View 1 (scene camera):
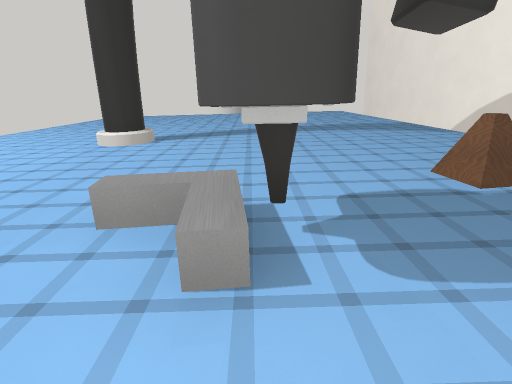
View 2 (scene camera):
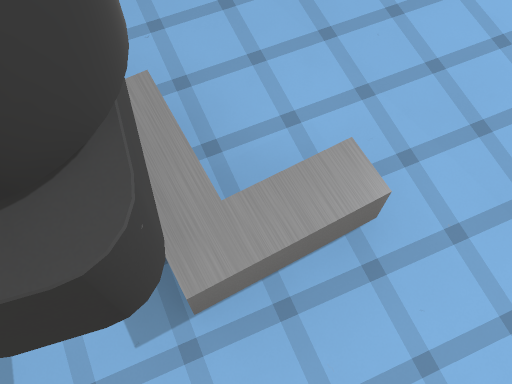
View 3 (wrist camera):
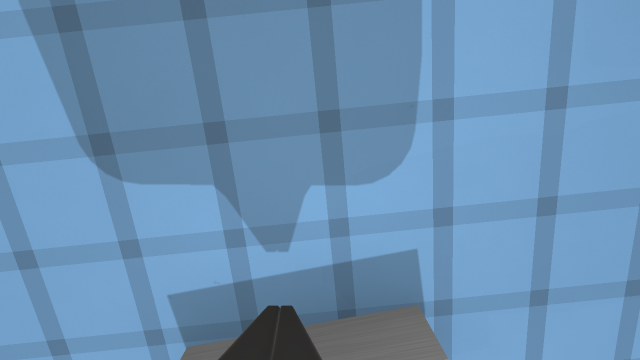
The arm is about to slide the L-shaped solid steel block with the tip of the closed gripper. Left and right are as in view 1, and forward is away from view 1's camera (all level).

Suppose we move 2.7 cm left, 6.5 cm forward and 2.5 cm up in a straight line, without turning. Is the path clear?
Yes
